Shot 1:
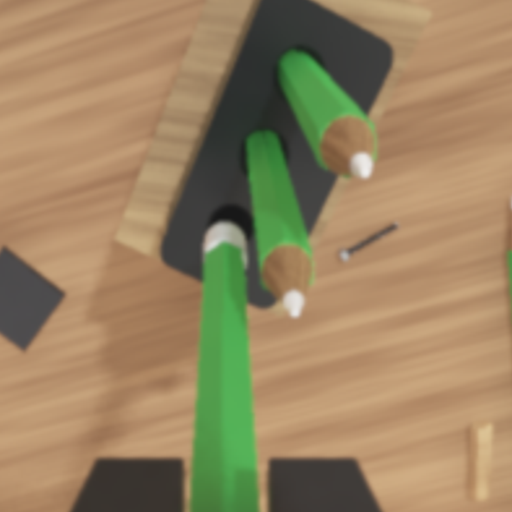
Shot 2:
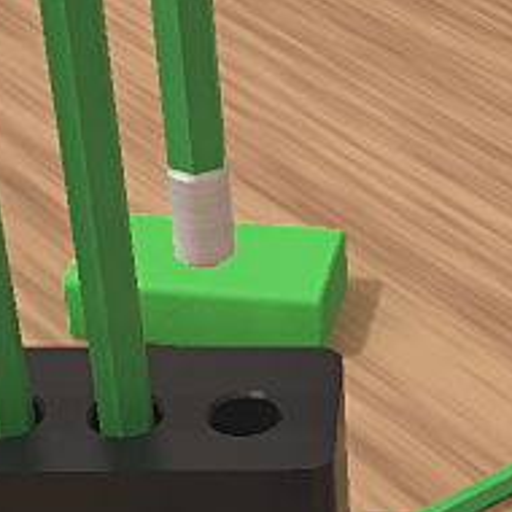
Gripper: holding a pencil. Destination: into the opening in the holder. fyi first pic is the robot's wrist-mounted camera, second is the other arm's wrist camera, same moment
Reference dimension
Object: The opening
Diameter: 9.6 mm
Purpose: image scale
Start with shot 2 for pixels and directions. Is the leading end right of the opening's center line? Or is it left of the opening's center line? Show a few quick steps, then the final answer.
Leading end at [206, 256], opening at [244, 412]
Gap along the axis ≈ 28.2 mm
Pushed straight in, it lands at [222, 424]
Its miss has a component of 23.5 px left
Scale that way ≈ 7.21 px/mm
Offset = 23.5 / 7.21 = 3.3 mm
Answer: left

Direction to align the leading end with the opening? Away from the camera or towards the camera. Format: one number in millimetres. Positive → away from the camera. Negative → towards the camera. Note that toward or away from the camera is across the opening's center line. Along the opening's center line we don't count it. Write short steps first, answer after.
Shot 2: leading end at [206, 256], opening at [244, 412]
Shot 1: leading end at [224, 242], opening at [230, 229]
Let g be the gap along the axis, d the offset away from shot 2's camera, and s the offset to the right in shot 2
s ≈ -3.3 mm
In shot 2 it looks 21.1 mm out along the axis: 0.8 g + 0.6 d = 21.1
In shot 1 it looks -1.2 mm across the axis (right is positive): 0.95 d - 0.3 s = -1.2
Solving: g = 28.1 mm, d = -2.3 mm
Answer: 2.3

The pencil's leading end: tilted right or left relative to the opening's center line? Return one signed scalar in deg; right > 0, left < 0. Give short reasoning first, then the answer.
Leading end at [206, 256]
30 mm back along its center line: [186, 50]
If it were straight, that would be at [186, 50]
The difference has a component of 0.0 px right
At about 8.33 px/mm, that's 0.0 / 8.33 = 0.0 mm
Its back end leans asin(0.0 / 30) = 0° that way
Answer: 0
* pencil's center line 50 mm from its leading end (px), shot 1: [225, 323]
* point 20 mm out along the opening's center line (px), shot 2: [234, 296]
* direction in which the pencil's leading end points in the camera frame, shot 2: [-0.06, 0.81, 0.58]
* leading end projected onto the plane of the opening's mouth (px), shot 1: [225, 211]
